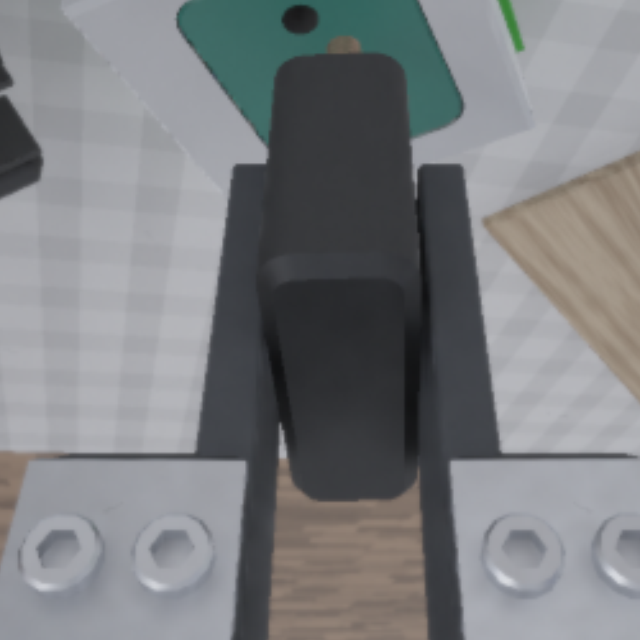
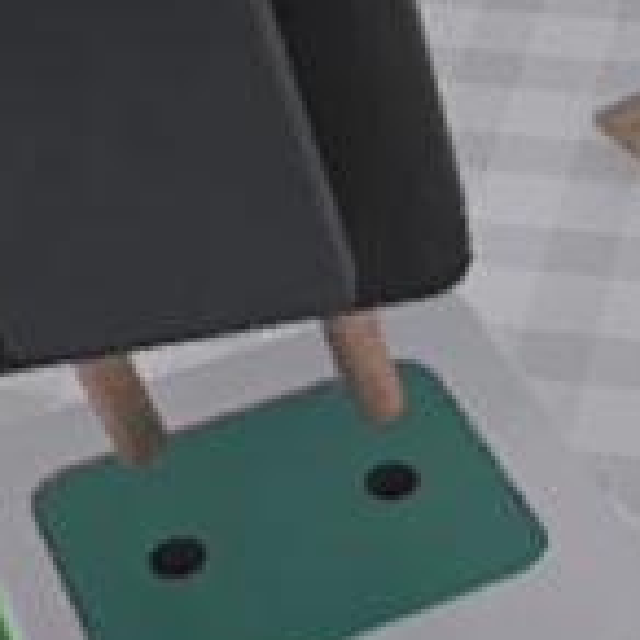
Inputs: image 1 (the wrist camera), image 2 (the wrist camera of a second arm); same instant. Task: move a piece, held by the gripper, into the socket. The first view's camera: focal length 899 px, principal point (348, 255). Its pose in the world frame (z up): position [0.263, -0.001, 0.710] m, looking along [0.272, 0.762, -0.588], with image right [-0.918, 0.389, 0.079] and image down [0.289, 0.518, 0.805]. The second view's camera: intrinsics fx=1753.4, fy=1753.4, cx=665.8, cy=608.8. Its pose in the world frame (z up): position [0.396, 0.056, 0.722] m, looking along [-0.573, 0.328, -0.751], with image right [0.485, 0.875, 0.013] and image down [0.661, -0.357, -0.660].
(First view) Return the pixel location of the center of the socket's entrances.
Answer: (330, 69)

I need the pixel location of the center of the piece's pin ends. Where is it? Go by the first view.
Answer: (347, 109)

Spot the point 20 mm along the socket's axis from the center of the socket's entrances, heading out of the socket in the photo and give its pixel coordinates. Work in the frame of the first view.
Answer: (340, 178)

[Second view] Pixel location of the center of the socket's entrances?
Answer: (286, 518)

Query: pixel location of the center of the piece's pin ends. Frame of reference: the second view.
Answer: (261, 427)

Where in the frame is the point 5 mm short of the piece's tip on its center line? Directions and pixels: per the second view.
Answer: (243, 385)

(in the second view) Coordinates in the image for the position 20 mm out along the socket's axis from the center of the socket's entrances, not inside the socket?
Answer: (247, 333)

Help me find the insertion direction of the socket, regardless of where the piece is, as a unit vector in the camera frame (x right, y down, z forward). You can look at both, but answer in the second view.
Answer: [-0.01, 0.66, 0.75]

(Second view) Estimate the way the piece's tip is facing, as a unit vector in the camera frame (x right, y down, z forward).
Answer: [0.10, 0.59, 0.80]

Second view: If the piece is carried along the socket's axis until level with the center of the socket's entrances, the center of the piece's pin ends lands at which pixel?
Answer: (278, 504)

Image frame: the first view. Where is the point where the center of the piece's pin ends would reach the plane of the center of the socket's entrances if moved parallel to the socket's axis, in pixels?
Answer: (342, 64)

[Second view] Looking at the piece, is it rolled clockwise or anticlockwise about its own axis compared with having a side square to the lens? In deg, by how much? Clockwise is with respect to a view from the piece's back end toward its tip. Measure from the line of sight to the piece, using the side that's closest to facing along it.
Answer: Clockwise, 16°

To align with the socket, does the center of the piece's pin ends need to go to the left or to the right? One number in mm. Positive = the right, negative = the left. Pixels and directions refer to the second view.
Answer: 0

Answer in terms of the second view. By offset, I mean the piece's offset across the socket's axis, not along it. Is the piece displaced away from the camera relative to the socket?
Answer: Yes

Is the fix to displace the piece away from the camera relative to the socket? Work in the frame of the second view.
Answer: No

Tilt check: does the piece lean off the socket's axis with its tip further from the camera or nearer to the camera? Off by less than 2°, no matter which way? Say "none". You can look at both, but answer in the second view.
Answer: Further

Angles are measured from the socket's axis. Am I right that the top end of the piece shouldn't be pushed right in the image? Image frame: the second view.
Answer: No

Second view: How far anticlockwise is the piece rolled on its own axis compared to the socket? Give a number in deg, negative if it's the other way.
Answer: -21

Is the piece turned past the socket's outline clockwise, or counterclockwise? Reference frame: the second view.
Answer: clockwise

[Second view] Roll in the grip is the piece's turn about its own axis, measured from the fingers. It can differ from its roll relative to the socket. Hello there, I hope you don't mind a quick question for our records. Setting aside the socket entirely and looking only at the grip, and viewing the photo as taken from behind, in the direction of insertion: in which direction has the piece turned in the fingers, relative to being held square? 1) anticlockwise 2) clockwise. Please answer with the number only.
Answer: 1

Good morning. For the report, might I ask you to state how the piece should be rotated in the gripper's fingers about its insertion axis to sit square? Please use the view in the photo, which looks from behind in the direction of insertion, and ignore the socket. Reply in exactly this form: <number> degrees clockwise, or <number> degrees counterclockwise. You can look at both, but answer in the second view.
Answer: 3 degrees clockwise
